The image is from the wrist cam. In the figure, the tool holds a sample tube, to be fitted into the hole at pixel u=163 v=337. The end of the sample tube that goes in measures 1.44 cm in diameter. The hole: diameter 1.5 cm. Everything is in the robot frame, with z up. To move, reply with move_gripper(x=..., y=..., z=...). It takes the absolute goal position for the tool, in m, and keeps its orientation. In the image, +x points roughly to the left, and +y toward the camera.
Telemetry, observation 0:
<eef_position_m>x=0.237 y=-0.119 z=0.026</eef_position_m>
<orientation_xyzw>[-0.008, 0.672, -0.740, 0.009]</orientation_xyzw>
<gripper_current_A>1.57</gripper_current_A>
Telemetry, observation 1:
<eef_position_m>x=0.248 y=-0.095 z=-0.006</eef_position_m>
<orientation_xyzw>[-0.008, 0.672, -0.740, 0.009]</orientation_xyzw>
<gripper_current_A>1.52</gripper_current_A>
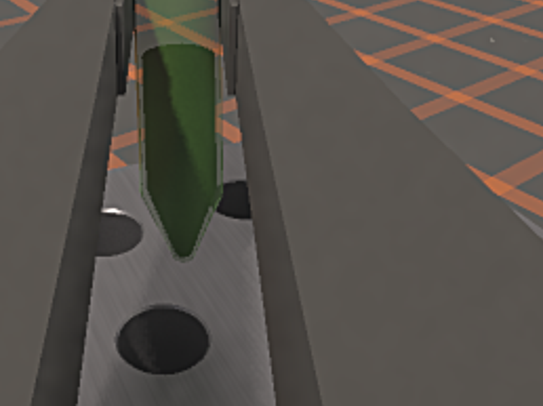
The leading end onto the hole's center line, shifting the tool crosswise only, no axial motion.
move_gripper(x=0.251, y=-0.084, z=-0.006)
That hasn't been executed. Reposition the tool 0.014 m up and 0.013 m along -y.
move_gripper(x=0.248, y=-0.108, z=0.008)
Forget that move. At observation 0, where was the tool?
x=0.237 y=-0.119 z=0.026
